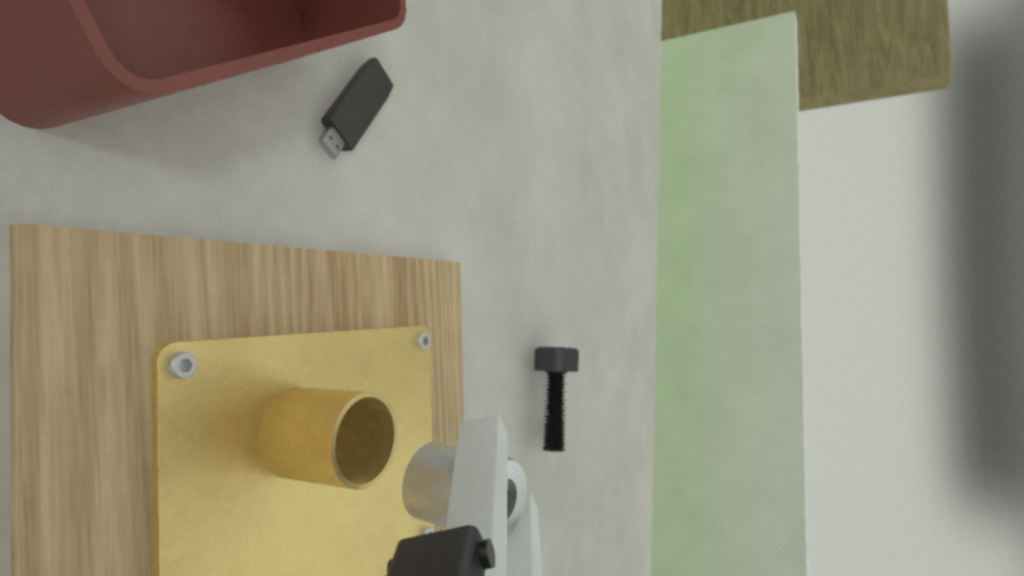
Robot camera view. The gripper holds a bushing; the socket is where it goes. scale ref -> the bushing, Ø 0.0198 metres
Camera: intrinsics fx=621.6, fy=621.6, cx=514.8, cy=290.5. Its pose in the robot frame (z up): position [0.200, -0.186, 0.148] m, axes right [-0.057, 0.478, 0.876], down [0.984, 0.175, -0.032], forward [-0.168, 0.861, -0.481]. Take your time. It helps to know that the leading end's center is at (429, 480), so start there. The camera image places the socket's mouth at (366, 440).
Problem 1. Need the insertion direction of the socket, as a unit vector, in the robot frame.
[0.00, 0.00, -1.00]
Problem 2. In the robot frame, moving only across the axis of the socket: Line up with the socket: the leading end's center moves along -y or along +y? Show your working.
Move down in the image ≈ -8.0 mm, along [0.99, -0.13, 0.00]
Move farther from the camera ≈ -9.7 mm, along [0.13, 0.99, 0.00]
y: -8.0 × -0.13 + -9.7 × 0.99 = -8.6 mm
Answer: -y
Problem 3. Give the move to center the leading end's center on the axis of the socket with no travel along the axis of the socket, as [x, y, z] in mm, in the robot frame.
[-9.2, -8.6, 0.0]
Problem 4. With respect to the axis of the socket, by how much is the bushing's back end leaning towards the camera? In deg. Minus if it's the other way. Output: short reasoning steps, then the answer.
If it were straight, the bushing would be seen about 55° from end-on
It's seen about 50° from end-on
Its back end leans 55 - 50 = 5° closer to the camera, so its leading end points farther from the camera
Answer: 5
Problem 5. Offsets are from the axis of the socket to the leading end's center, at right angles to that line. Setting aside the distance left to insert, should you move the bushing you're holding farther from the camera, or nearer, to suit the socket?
Nearer
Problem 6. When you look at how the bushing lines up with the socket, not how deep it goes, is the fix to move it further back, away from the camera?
No
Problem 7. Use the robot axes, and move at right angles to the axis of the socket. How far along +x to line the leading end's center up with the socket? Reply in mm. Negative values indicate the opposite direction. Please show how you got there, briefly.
Move down in the image ≈ -8.0 mm, along [0.99, -0.13, 0.00]
Move farther from the camera ≈ -9.7 mm, along [0.13, 0.99, 0.00]
x: -8.0 × 0.99 + -9.7 × 0.13 = -9.2 mm
Answer: -9.2
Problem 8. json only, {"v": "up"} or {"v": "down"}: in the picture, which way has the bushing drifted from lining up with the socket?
{"v": "down"}
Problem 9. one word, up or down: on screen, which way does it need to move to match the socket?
up
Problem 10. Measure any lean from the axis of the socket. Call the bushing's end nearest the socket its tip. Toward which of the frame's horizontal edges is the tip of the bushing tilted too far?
Toward the top edge
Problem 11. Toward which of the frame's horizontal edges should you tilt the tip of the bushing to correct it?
Toward the bottom edge
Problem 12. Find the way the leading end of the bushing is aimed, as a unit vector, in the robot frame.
[-0.08, 0.09, -0.99]
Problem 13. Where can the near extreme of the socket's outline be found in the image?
(336, 435)
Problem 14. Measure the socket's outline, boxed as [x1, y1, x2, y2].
[335, 396, 394, 484]
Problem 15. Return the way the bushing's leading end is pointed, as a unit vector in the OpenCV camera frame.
[-0.82, -0.03, 0.57]
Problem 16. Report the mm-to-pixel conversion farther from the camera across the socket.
2.6
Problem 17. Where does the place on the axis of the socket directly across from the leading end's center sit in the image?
(411, 445)
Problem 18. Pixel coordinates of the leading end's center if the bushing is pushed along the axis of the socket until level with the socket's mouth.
(384, 473)
